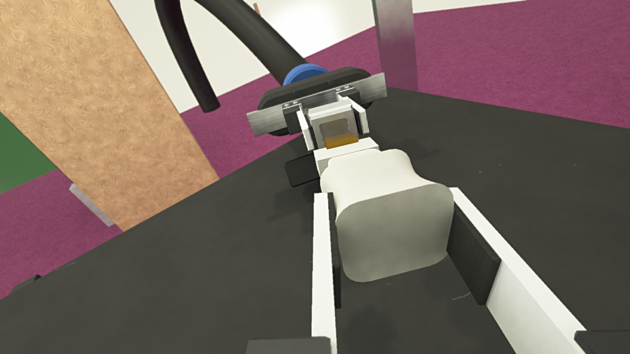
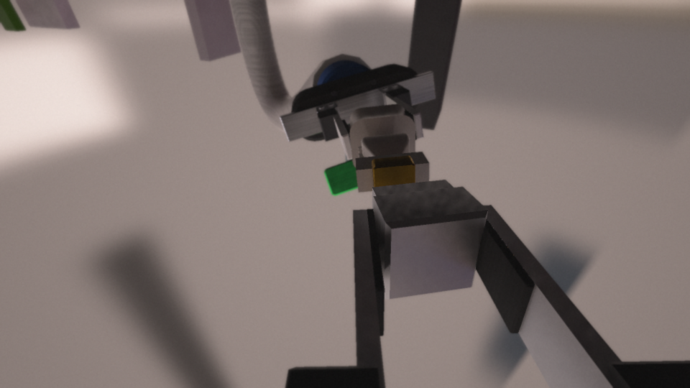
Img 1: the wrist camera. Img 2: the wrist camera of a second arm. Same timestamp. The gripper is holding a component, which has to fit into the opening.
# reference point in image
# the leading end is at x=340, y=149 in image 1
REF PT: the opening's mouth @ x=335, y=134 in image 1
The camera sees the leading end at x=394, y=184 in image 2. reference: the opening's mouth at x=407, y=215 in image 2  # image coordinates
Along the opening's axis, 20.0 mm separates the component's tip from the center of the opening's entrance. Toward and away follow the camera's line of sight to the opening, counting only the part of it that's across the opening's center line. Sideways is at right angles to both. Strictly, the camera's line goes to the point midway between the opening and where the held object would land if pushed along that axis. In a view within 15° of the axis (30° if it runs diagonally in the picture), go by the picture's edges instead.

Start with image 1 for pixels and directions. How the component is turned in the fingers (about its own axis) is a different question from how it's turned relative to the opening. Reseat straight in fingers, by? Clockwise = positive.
+8°

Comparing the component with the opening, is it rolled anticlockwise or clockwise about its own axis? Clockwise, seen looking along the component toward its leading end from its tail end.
clockwise

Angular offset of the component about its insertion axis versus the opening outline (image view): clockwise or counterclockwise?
clockwise

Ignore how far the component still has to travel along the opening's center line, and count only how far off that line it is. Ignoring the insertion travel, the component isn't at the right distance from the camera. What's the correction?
Bring it closer to the camera.

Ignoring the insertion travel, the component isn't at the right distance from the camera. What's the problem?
It's too far from the camera.

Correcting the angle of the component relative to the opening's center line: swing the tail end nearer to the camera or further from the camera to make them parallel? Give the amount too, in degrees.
1° further

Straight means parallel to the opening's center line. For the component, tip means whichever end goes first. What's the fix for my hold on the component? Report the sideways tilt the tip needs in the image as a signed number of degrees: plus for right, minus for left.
9°

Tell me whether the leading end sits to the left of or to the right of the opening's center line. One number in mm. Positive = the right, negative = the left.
+1.3

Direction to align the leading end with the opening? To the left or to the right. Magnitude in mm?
1.3 mm left
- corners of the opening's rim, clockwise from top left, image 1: x=318, y=124, x=346, y=117, x=352, y=143, x=325, y=150
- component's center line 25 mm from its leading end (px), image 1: x=352, y=167
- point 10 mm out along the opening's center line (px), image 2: x=399, y=201
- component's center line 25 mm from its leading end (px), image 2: x=387, y=161
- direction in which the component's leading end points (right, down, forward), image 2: [-0.02, 0.46, -0.89]
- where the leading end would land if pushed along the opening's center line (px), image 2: x=411, y=209
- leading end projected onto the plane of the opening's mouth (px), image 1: x=338, y=136

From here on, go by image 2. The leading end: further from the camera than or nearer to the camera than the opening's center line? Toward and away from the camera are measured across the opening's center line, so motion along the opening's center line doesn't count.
nearer

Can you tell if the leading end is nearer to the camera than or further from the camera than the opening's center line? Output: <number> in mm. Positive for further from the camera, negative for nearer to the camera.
-1.2
